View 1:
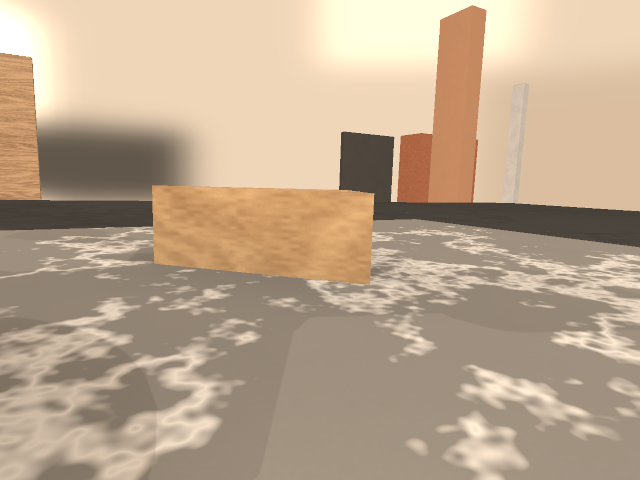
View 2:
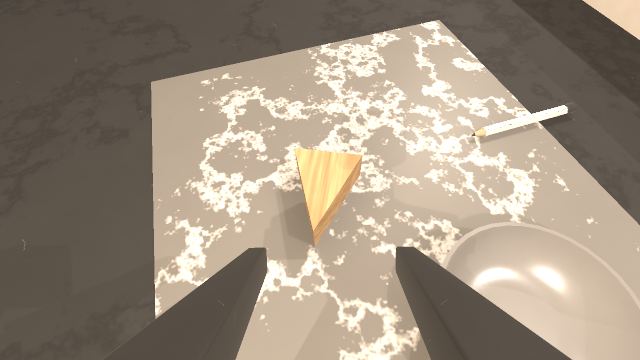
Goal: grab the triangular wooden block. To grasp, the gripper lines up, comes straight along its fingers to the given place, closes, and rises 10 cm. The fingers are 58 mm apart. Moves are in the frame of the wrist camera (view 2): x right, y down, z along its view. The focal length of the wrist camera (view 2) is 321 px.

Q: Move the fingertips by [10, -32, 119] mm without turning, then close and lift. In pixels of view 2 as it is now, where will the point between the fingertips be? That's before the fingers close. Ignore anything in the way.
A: [337, 183]

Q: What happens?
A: The fingers miss it, and close on air.

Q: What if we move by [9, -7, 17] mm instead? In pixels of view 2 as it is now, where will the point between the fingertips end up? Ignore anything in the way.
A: [348, 236]

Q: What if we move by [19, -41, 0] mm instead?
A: [373, 168]

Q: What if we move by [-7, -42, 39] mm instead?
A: [315, 169]
